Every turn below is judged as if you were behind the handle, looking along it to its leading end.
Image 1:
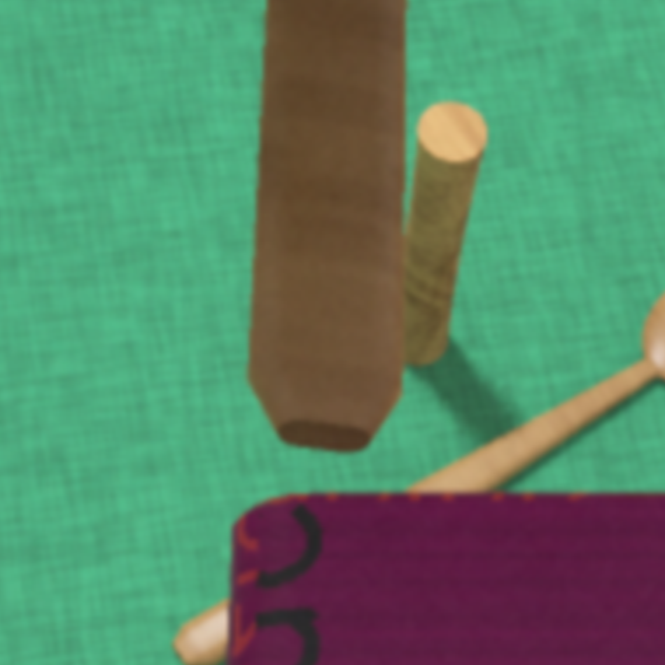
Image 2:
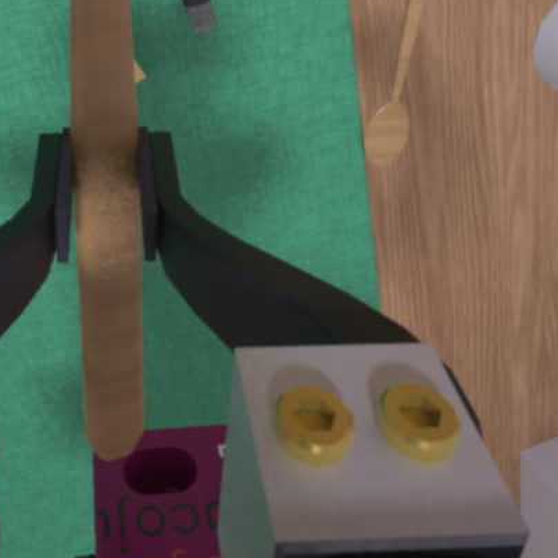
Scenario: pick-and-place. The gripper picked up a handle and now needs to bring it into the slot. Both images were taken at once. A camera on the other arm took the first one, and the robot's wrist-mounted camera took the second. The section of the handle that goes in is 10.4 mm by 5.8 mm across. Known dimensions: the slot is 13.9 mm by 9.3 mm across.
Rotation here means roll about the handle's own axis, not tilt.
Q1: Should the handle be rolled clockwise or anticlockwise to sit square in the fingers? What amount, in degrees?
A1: 18 degrees clockwise
